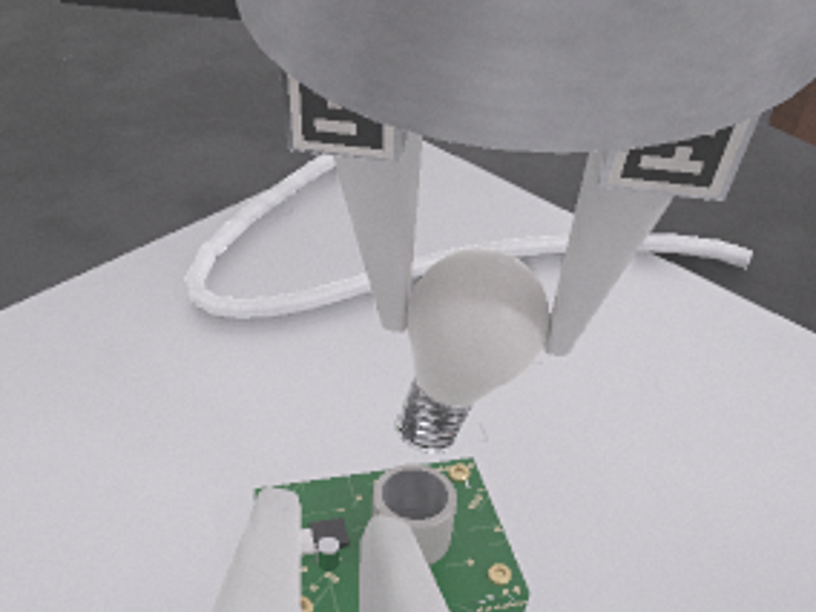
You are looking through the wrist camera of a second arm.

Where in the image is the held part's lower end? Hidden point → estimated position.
[423, 433]
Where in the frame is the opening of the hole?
[414, 494]
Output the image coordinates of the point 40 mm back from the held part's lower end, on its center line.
[495, 280]
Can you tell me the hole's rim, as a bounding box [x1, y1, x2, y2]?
[381, 469, 448, 520]
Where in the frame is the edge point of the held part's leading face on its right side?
[451, 443]
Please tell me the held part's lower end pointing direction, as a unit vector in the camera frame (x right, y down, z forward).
[-0.28, 0.73, 0.62]
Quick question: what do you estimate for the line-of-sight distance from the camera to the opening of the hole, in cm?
19.9 cm
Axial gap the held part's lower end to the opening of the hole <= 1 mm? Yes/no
No
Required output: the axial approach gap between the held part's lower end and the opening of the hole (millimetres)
12.5 mm
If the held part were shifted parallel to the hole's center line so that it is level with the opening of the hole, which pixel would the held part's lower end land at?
[418, 472]
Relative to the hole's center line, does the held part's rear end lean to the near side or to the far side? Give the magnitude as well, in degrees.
Far side, 8 deg
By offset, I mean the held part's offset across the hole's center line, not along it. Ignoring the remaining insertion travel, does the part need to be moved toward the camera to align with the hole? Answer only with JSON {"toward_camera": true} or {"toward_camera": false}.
{"toward_camera": true}
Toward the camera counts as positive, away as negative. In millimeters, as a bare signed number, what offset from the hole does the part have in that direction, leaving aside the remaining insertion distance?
-6.7
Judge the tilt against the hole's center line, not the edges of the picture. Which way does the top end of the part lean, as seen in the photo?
Right
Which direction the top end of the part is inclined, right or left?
It is inclined to the right.
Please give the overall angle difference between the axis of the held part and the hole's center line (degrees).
17 deg
